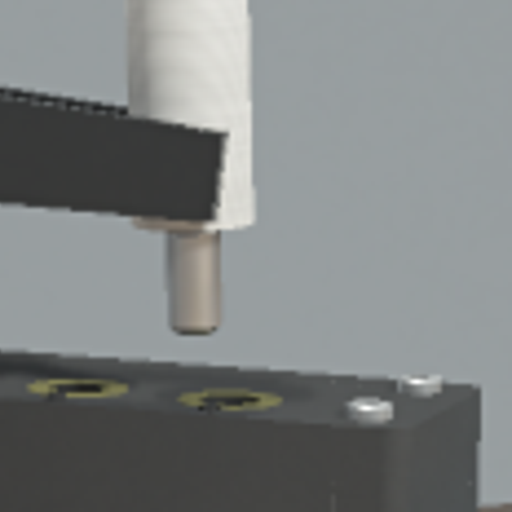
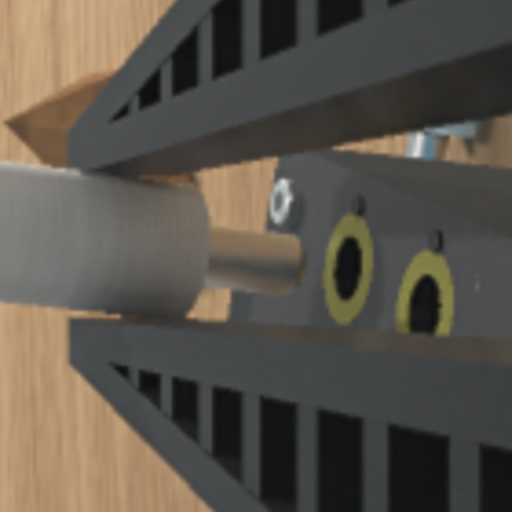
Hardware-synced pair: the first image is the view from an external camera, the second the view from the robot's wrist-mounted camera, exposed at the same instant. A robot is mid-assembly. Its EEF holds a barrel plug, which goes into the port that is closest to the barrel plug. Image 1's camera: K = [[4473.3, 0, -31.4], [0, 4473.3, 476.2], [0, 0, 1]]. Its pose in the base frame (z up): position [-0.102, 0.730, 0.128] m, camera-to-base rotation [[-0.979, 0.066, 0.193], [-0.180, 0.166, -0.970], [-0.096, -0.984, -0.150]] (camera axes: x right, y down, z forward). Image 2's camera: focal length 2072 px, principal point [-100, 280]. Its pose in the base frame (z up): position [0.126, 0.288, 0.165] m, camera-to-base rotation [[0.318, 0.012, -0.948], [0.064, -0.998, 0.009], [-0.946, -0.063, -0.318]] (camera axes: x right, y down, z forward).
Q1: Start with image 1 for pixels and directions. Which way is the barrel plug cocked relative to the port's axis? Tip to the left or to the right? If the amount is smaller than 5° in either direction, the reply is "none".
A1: none
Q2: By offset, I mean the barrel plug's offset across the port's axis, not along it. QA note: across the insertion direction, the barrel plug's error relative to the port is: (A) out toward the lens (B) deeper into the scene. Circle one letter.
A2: B
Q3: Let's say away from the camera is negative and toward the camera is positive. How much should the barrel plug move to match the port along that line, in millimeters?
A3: +0.9 mm
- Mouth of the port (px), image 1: [229, 400]
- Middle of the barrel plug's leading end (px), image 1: [195, 332]
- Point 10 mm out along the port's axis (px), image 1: [231, 300]
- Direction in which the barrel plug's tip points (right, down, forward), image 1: [0.04, 0.98, 0.20]
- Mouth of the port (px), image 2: [348, 268]
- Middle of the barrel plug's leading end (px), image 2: [296, 266]
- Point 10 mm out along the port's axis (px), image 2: [246, 258]
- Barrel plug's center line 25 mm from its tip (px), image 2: [32, 235]
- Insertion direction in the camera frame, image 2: [0.97, 0.09, 0.22]
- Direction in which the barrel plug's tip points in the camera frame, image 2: [0.96, 0.11, 0.25]
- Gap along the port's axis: 6.6 mm
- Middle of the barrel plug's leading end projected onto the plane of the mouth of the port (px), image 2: [364, 273]
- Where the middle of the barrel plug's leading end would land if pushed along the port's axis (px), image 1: [194, 398]
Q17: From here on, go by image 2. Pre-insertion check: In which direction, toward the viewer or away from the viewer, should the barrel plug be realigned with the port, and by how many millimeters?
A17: Away from the viewer, 3.6 mm
